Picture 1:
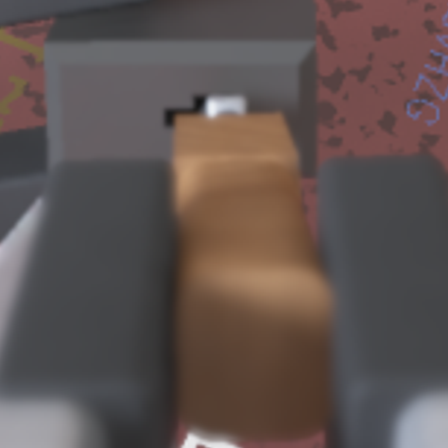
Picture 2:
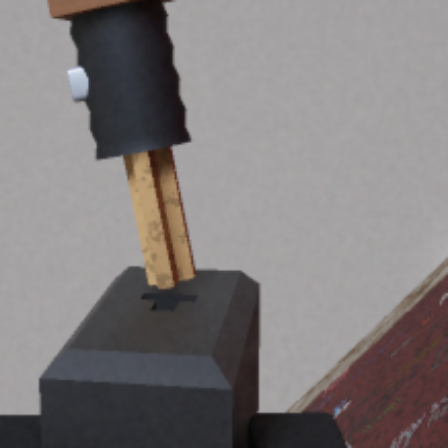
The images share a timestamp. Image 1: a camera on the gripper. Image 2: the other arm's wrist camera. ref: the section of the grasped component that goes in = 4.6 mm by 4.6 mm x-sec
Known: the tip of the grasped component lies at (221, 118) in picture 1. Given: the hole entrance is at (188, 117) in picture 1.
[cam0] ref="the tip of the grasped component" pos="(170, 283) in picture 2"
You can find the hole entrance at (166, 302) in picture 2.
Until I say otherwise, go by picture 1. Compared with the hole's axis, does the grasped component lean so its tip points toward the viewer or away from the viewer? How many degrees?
away, 12°

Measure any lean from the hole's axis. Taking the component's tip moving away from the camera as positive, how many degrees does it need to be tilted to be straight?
-12°

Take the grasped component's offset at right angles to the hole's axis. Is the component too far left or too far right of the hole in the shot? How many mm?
Right, 3 mm

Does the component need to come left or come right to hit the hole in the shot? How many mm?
Left, 3 mm

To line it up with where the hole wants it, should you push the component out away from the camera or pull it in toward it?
Push out

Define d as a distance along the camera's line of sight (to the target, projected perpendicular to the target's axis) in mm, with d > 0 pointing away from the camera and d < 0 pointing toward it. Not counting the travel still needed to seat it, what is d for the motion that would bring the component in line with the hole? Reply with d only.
1

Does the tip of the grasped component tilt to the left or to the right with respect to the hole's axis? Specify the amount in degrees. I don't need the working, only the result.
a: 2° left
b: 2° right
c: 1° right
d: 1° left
a
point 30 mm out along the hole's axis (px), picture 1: (163, 250)
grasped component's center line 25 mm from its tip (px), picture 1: (228, 168)
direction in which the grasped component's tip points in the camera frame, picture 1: [-0.05, 0.00, 1.00]
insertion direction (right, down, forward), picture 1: [0.03, -0.20, 0.98]
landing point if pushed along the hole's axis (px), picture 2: (170, 291)
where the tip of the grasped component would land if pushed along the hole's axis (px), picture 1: (221, 115)

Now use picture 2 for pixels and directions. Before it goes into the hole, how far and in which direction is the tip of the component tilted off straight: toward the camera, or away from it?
6° toward the camera

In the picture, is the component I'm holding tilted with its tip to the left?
No

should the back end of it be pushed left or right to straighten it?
right
